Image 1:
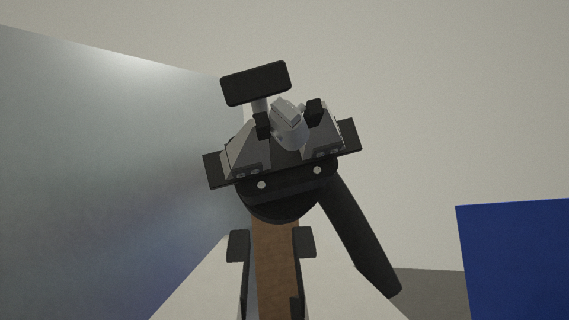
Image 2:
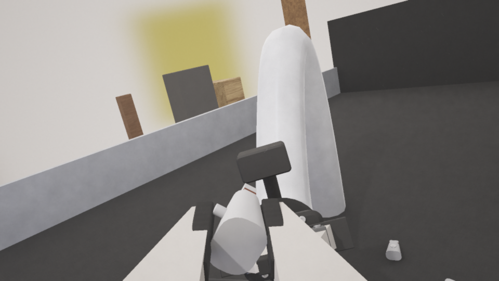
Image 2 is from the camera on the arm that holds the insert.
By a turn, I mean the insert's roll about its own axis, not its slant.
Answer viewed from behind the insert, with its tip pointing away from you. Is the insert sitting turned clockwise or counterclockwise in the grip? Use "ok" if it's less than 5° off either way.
clockwise
